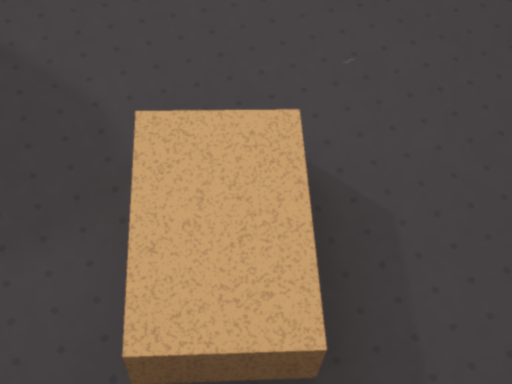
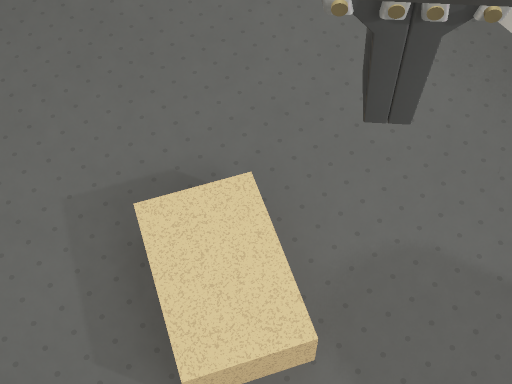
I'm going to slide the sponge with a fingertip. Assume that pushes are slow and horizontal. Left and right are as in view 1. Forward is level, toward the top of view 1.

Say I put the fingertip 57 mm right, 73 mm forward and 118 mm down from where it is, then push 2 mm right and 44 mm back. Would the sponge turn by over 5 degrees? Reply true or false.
false
